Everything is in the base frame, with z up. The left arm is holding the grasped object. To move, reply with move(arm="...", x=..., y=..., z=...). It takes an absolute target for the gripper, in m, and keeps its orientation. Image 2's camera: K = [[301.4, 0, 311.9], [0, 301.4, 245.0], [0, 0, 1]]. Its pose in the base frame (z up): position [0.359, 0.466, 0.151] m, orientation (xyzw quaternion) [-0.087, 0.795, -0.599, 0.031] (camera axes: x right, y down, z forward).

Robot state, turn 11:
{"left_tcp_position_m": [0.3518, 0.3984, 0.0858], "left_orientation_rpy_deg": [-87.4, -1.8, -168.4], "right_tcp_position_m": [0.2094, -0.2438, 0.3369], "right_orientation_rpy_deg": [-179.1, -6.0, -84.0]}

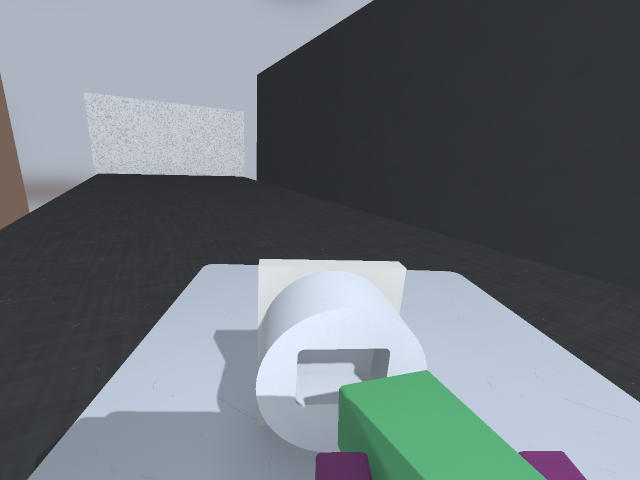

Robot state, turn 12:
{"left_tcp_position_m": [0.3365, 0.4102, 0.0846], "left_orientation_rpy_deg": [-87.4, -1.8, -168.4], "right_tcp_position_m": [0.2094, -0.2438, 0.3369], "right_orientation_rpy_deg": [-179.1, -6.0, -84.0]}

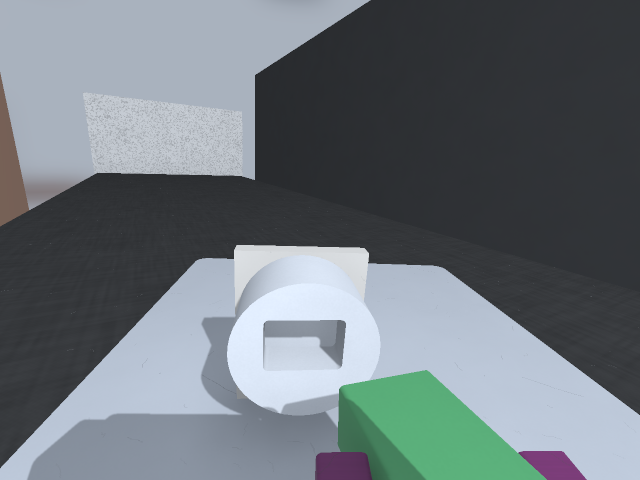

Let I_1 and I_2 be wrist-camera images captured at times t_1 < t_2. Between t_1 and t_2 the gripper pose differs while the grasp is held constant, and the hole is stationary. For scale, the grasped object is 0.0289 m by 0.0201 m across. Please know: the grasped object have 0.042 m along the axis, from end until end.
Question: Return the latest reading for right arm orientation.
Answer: [-179.1, -6.0, -84.0]
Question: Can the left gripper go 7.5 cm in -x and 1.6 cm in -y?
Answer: move(arm="left", x=0.2615, y=0.3942, z=0.0846)
